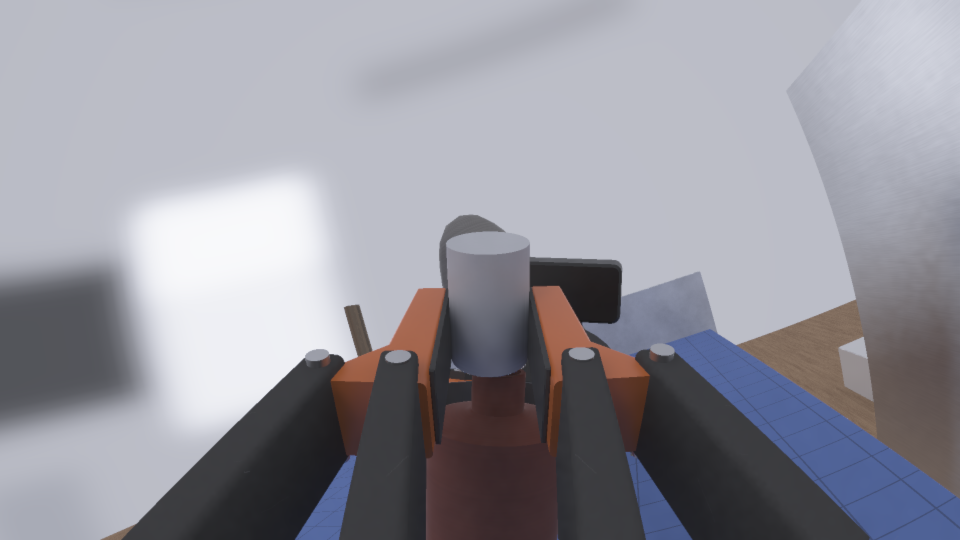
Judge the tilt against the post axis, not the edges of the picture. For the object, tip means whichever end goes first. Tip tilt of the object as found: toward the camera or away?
As found, the tip is tilted 19° away from the camera.
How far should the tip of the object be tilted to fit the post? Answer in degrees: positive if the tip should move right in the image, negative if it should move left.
-2°
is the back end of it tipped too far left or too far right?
left
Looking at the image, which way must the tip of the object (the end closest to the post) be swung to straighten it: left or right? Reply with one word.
left
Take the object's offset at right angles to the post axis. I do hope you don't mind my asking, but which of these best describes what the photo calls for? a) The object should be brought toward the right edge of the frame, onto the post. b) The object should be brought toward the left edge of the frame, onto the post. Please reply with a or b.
a
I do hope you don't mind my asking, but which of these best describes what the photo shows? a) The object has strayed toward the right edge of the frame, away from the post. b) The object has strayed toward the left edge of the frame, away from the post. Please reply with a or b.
b
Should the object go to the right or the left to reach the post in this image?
The right
